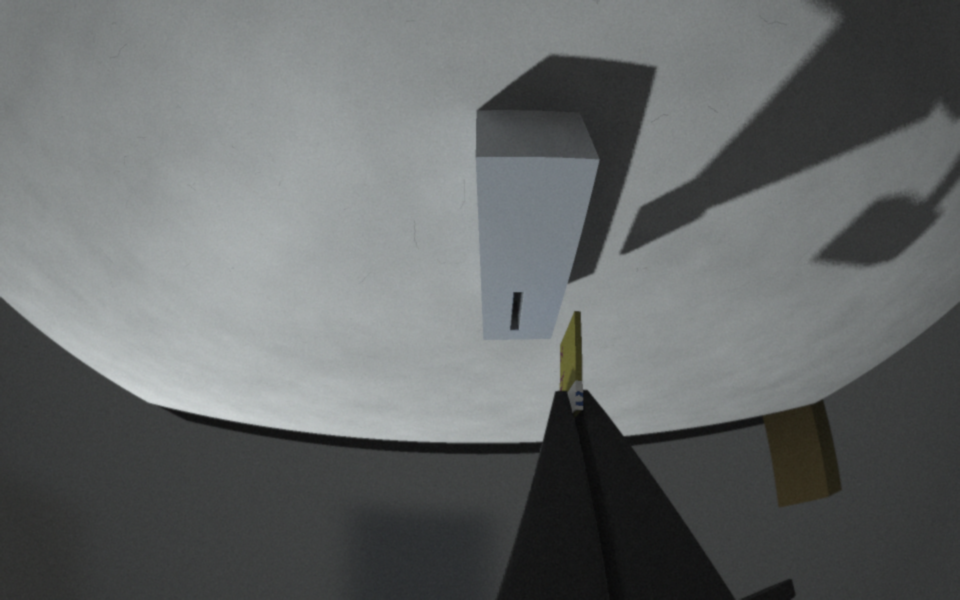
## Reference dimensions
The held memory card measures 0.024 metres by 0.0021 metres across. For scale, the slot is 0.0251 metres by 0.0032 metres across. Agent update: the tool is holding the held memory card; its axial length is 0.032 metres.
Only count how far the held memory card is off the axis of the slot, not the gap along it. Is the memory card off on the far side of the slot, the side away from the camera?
Yes
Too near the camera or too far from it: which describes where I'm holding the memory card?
Too far from it.
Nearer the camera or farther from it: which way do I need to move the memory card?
Nearer the camera.
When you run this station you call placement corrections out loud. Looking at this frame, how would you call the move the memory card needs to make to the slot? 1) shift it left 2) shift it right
1
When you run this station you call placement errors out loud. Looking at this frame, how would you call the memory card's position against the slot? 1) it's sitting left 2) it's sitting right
2
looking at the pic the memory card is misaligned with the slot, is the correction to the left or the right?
to the left
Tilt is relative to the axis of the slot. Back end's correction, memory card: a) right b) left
a
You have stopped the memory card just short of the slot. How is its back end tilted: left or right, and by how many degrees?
Left, 6°
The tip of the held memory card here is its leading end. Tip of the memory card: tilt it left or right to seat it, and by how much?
Left by 6°
